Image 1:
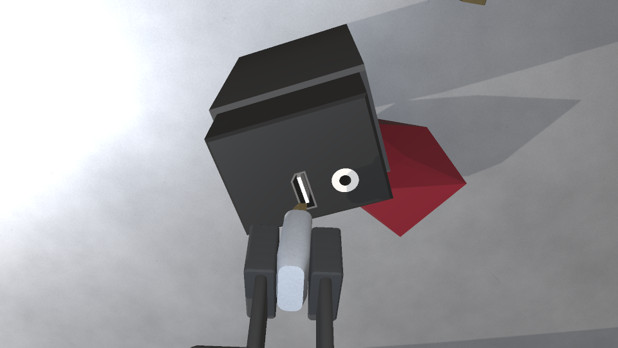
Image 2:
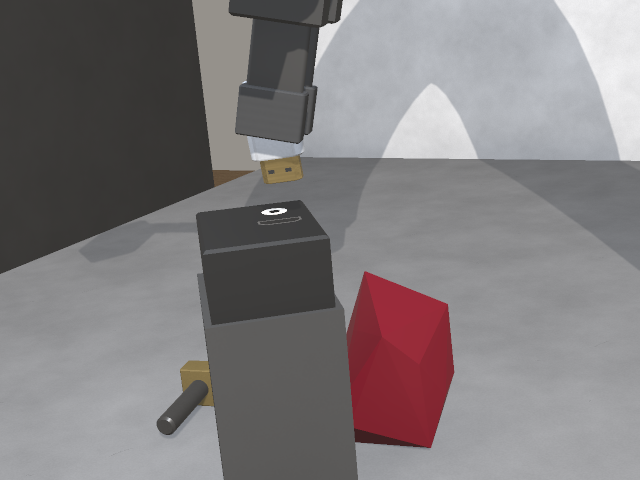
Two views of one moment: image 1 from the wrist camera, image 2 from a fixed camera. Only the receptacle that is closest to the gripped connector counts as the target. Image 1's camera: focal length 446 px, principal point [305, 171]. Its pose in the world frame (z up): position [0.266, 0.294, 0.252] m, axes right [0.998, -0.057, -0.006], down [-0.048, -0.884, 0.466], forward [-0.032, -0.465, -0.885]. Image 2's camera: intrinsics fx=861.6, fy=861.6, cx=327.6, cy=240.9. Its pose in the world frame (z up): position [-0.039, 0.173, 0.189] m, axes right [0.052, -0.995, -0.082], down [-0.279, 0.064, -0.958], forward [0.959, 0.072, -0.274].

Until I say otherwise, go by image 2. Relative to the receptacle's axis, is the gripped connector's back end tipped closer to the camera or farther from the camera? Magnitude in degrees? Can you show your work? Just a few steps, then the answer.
Tip at [283, 180]
10 mm back along its center line: [278, 153]
If it were straight, that would be at [280, 152]
The difference has a component of 0.1 px closer to the camera
At about 0.49 px/mm, that's 0.1 / 0.49 = 0.2 mm
Its back end leans asin(0.2 / 10) = 1° that way, so its tip points farther from the camera
Answer: 1 deg closer
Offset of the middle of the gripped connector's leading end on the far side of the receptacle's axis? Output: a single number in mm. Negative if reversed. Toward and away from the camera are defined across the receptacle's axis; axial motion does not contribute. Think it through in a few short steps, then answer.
Image 2: tip at [283, 180], receptacle at [279, 221]
Image 1: tip at [299, 221], receptacle at [303, 191]
Let g be the gap along the axis, d the offset away from image 2's camera, and s the offset to the right in image 2
s ≈ 2.7 mm
In image 2 it looks 14.0 mm out along the axis: 0.97 g + 0.25 d = 14.0
In image 1 it looks -1.1 mm across the axis (right is positive): 0.98 d + 0.2 s = -1.1
Solving: g = 14.9 mm, d = -1.7 mm
Answer: -1.7
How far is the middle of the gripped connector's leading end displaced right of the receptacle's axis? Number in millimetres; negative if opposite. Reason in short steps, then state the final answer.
Tip at [283, 180], receptacle at [279, 221]
Gap along the axis ≈ 14.9 mm
Pushed straight in, it lands at [287, 221]
Its miss has a component of 7.4 px right
Scale that way ≈ 2.79 px/mm
Offset = 7.4 / 2.79 = 2.7 mm
Answer: 2.7
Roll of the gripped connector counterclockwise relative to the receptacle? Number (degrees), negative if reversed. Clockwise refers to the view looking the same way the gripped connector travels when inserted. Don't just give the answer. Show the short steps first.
Across its tip, its midline runs from [264, 183] to [302, 178]
Matched to the receptacle, that would run from [264, 185] to [302, 176]
So it's rolled about 20° clockwise
Answer: -20
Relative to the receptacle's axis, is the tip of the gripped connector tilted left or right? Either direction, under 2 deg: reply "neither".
right
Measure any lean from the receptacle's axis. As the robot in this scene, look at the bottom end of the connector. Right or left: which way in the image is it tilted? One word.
right
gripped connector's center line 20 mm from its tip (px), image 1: [295, 254]
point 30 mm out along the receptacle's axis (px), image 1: [302, 241]
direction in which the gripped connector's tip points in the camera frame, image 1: [0.05, -0.39, 0.92]
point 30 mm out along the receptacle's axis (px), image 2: [271, 138]
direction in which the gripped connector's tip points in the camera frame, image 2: [0.17, 0.94, 0.31]
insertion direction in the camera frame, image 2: [0.08, 0.96, 0.27]
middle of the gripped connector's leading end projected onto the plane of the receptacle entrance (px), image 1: [300, 198]
